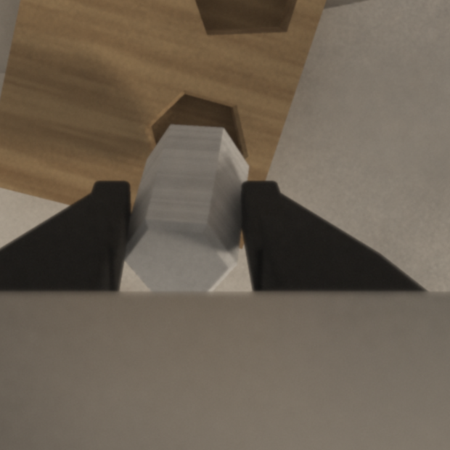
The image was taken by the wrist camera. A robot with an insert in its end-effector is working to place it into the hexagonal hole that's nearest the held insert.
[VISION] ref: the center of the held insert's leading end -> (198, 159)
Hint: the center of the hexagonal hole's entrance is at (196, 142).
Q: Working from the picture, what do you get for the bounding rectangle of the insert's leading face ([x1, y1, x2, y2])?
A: [156, 126, 240, 189]
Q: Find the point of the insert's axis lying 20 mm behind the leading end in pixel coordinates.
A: (185, 222)
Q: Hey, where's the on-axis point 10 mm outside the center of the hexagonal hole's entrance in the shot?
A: (199, 154)
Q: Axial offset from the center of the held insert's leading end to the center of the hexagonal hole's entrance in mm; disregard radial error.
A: Can't tell exactly from nearly end-on: about 6 to 24 mm. A side view would settle it.
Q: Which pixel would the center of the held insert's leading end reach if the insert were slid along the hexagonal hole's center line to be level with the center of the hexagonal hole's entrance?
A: (195, 146)
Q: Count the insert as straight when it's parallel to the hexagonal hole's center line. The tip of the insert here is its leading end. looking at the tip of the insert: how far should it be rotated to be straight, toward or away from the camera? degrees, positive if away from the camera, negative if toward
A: +20°
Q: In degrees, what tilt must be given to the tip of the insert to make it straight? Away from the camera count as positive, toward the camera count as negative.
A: +20°
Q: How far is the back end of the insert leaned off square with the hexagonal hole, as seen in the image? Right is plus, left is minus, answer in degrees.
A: -14°
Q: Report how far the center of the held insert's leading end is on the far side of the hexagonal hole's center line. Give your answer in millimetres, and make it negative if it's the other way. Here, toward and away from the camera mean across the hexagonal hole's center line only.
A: 0.8
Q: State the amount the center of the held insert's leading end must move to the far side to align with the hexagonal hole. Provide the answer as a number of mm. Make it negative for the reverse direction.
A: -0.8
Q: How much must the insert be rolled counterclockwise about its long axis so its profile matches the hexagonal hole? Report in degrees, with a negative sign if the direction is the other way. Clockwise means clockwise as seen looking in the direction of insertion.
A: -16
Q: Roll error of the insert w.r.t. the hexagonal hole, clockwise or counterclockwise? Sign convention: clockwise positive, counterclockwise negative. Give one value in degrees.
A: -16
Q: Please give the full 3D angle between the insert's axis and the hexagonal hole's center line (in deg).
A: 24
